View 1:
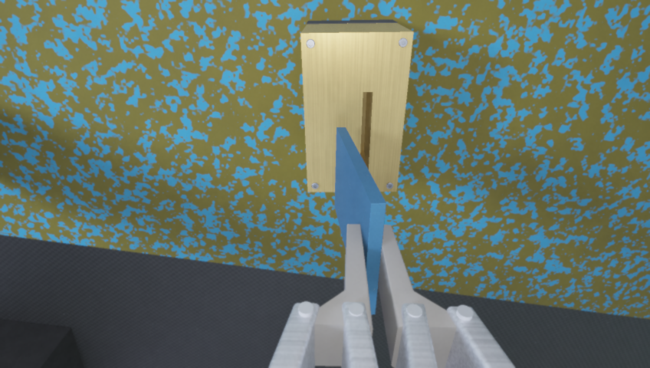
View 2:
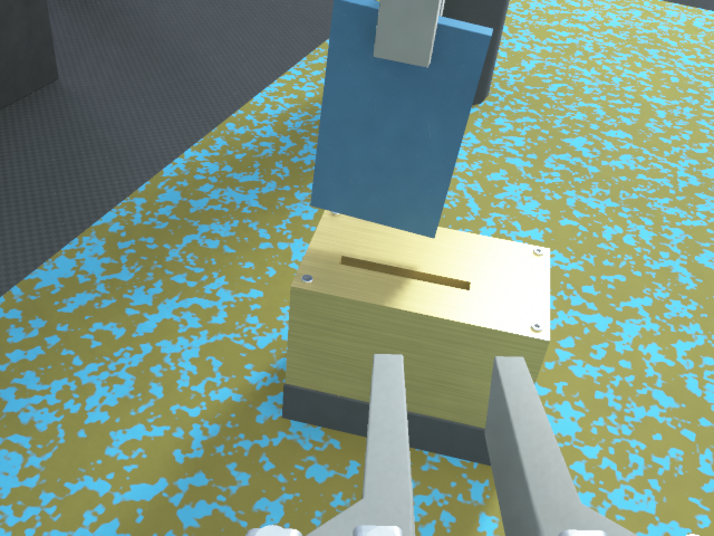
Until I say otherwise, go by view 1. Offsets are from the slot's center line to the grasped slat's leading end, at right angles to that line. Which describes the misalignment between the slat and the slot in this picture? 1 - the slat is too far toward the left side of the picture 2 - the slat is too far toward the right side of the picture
1
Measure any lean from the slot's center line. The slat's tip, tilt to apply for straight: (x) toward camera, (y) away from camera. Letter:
x
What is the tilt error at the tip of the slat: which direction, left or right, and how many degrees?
Left, 7°
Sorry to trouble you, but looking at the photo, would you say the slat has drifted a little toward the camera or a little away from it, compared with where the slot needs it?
away
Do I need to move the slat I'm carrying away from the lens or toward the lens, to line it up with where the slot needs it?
I need to move it toward the lens.
